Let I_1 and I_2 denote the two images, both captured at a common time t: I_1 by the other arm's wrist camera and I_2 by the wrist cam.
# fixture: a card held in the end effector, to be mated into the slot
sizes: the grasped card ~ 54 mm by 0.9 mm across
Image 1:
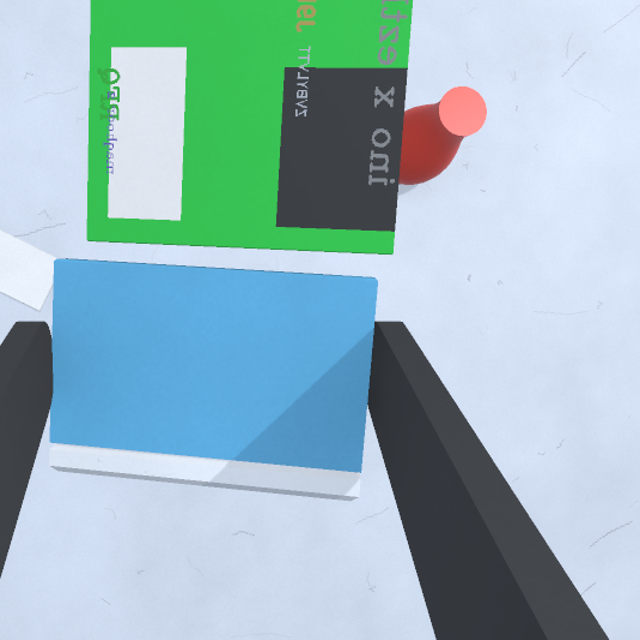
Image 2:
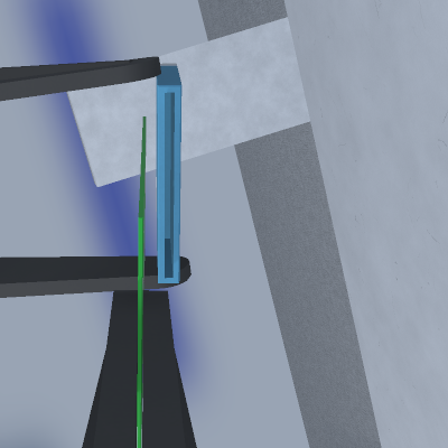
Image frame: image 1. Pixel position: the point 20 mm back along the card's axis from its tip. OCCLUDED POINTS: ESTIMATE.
[240, 129]
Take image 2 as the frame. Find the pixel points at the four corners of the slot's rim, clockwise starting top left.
[164, 92], [174, 92], [173, 277], [164, 278]
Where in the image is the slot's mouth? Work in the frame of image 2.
[169, 191]
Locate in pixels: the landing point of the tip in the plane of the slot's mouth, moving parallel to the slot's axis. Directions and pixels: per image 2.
[143, 206]
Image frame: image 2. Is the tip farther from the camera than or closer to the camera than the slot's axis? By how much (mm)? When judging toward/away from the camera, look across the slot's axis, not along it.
4.4 mm farther
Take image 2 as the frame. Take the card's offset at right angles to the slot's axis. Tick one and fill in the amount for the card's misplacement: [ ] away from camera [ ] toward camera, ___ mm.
Away from camera, 4.4 mm
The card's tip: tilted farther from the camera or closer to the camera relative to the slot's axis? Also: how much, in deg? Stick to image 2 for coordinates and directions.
0.7° farther
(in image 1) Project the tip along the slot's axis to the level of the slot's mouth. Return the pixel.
[233, 270]
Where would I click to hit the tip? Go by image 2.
[143, 211]
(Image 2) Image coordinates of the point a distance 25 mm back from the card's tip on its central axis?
[142, 241]
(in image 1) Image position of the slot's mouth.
[213, 267]
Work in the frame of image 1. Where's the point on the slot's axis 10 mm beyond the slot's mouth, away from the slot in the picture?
[216, 213]
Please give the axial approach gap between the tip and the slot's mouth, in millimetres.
4.0
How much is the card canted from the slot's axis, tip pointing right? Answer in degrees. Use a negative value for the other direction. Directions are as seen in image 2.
+0.3
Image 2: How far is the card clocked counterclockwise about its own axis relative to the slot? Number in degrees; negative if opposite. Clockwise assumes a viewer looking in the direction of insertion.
-1.2
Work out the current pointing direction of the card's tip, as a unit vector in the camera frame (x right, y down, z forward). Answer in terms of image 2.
[0.01, -0.47, 0.88]
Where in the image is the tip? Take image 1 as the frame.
[235, 247]
